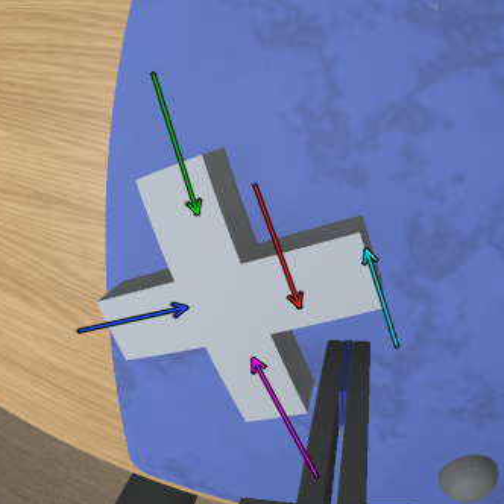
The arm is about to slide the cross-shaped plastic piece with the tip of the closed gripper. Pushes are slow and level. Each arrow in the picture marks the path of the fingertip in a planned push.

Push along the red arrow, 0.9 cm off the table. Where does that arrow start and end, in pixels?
From (255, 185) to (299, 306)

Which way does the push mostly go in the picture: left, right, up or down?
down

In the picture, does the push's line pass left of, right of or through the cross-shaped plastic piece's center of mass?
Right of it

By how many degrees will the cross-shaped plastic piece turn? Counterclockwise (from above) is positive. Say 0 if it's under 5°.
-28
